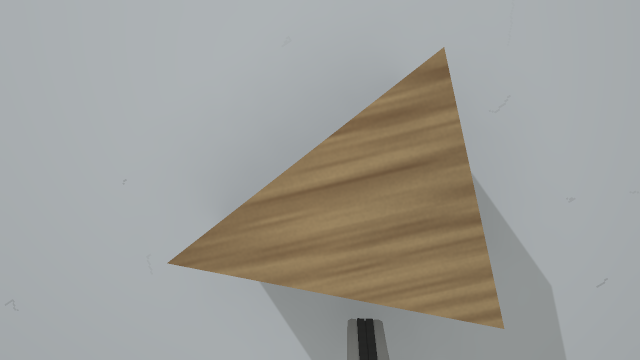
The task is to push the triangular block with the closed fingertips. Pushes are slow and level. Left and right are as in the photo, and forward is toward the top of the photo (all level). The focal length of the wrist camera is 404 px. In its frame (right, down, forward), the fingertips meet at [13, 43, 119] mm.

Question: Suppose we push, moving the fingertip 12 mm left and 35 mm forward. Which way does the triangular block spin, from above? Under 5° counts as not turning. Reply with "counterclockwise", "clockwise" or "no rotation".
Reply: clockwise

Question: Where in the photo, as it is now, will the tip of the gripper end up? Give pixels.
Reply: [323, 207]

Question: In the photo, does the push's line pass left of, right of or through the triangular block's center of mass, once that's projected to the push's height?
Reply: Left of it

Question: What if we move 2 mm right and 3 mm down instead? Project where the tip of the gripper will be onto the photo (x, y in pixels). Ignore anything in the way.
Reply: [369, 322]
